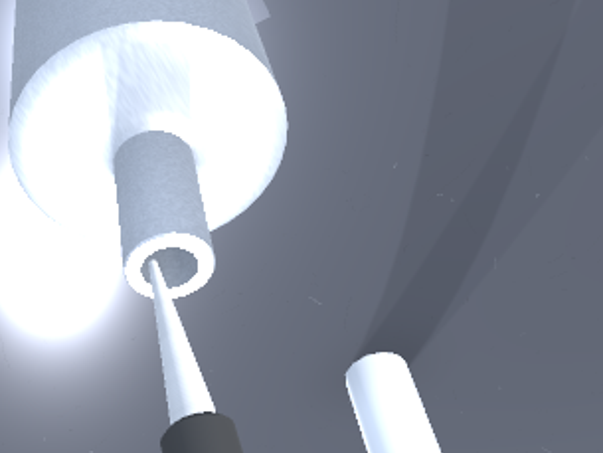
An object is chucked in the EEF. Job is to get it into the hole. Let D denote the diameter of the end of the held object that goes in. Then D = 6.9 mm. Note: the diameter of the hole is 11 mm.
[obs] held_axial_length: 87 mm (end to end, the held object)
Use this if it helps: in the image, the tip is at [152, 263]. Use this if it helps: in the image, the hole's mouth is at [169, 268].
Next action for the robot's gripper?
Tilt the object's rear end 5 deg to the left and 5 deg nearer to the camera, pivoting on its tip. Shift the object 2.8 mm to the right and 15.2 mm further from the camera. Then guide it straight in.
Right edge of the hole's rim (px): [198, 264]
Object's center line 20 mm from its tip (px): [179, 364]
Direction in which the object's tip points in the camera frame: [-0.25, -0.70, 0.67]
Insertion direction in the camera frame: [-0.15, -0.65, 0.74]
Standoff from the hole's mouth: 13.0 mm
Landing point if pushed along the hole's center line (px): [145, 210]
